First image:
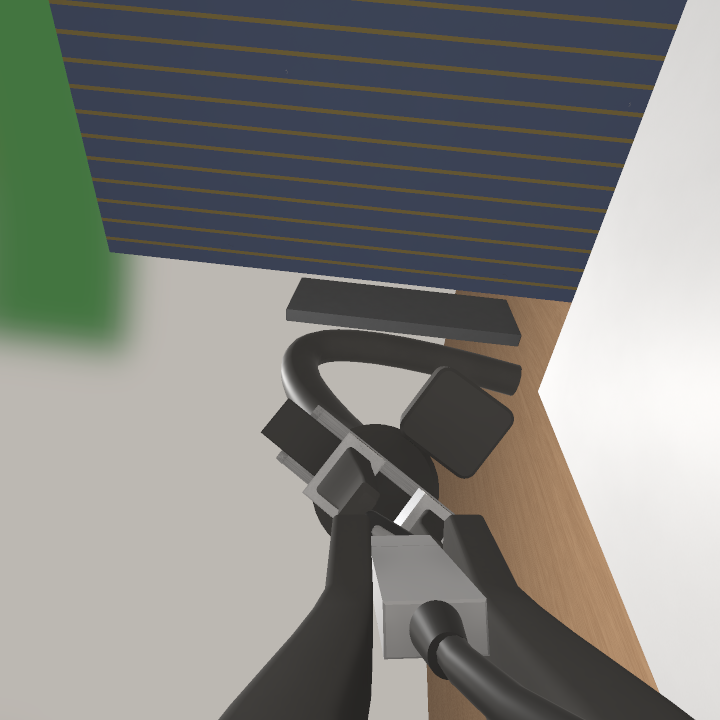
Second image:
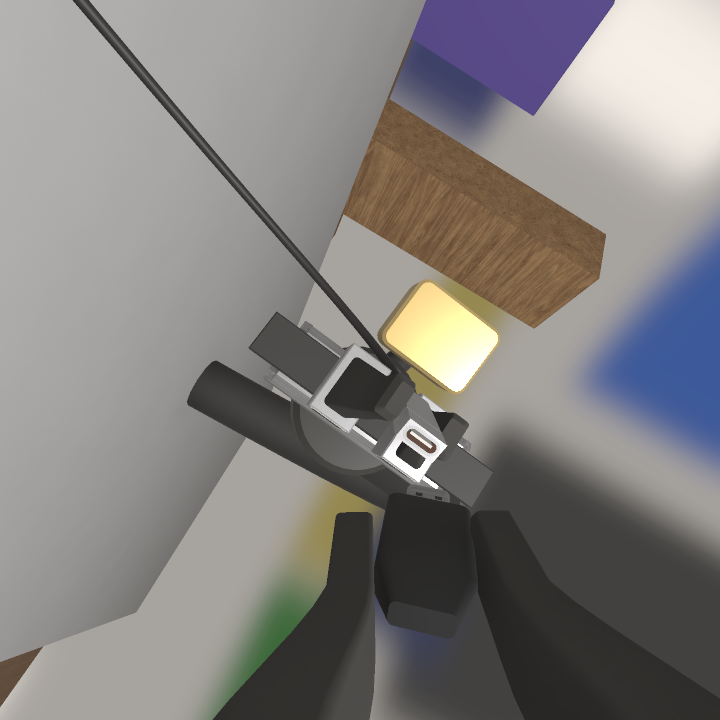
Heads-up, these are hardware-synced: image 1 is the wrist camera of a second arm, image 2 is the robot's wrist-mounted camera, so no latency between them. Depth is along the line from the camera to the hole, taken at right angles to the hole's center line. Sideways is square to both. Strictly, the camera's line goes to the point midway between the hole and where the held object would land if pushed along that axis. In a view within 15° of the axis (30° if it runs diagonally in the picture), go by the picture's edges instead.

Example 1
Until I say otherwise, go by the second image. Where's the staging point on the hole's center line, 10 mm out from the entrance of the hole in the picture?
(427, 459)

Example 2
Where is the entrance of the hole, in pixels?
(421, 441)

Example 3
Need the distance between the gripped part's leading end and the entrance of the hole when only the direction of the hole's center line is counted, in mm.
21.3

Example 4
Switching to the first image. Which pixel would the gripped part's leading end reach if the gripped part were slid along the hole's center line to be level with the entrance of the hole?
(399, 564)

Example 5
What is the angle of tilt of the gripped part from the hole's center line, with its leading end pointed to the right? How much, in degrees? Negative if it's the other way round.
-1.3

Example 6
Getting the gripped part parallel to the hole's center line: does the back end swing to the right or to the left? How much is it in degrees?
1.3° left

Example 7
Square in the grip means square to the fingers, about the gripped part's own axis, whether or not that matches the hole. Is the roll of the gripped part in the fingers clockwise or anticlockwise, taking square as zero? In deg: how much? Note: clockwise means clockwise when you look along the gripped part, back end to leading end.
8.3° clockwise

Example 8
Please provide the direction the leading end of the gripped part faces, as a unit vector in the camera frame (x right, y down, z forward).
[-0.06, -0.32, -0.95]

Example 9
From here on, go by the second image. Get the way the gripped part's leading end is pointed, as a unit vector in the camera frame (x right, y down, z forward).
[0.17, -0.28, 0.94]

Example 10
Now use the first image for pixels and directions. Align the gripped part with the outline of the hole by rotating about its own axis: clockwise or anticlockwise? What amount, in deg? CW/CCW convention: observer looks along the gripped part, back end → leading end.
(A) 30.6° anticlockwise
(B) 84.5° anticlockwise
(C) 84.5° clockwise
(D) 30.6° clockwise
D

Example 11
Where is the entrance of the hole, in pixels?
(398, 552)

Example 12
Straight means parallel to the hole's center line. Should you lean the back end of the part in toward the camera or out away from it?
toward

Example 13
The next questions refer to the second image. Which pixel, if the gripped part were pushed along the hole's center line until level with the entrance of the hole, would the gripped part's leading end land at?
(415, 447)

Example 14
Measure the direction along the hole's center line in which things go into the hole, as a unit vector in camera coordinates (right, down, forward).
[0.01, -0.22, 0.97]

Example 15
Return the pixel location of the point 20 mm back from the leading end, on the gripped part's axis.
(424, 564)

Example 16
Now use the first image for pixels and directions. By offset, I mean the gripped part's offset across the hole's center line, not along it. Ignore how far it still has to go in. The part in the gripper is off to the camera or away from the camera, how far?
Away from the camera, 2.0 mm.

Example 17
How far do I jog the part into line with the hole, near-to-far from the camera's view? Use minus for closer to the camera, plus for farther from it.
-2.0 mm

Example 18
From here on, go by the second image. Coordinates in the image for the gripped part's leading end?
(428, 492)

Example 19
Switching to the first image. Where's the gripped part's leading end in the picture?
(388, 538)

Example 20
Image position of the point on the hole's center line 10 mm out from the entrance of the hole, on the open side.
(392, 539)

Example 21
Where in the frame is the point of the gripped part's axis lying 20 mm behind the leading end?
(388, 534)

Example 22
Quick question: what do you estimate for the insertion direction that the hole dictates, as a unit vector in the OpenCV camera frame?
[0.04, -0.17, -0.98]

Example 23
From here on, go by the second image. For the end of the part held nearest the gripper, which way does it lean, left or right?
left

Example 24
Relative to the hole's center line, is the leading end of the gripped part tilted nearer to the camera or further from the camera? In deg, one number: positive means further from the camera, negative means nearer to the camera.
-0.6

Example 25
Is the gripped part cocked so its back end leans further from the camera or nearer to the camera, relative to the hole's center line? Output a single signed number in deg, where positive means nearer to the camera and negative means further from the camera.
-0.6
